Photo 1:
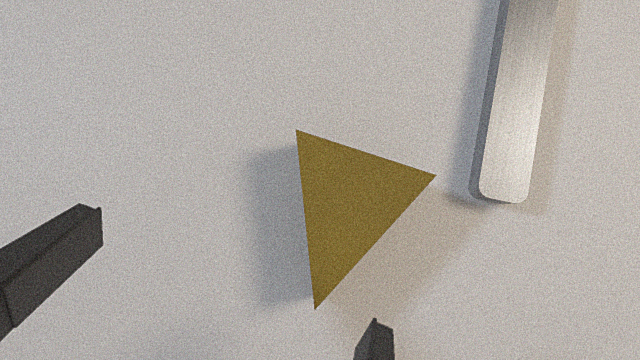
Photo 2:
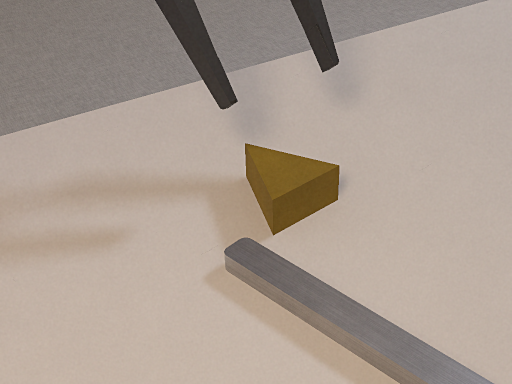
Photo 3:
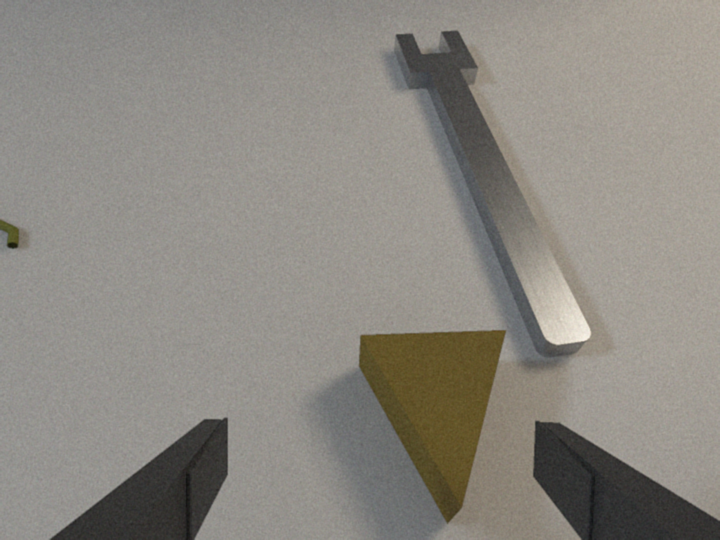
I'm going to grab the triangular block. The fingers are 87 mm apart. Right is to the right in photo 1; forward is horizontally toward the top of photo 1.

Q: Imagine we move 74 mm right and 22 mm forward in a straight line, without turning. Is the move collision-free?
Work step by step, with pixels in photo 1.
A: Path of the gripper's tip: [231, 278] to [470, 206]
Height above the table: 71 mm to 71 mm
Nothing is in the way.
Answer: Yes
